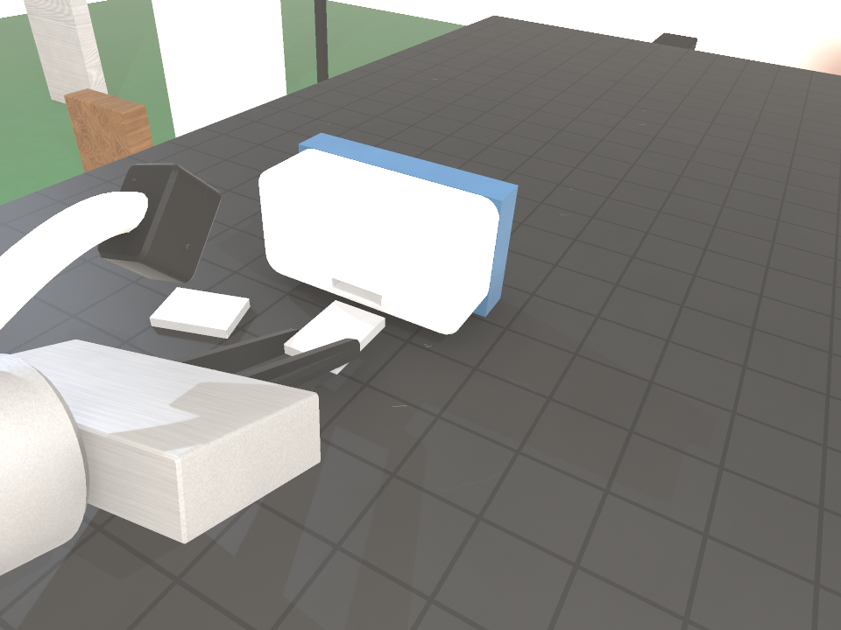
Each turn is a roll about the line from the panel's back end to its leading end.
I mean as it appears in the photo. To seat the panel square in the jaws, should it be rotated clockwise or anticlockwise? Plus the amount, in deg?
Anticlockwise, 13°

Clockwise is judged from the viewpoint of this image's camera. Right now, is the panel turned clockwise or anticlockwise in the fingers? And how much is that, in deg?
Clockwise, 13°

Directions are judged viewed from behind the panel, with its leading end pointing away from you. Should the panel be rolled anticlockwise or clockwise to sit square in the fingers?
Anticlockwise
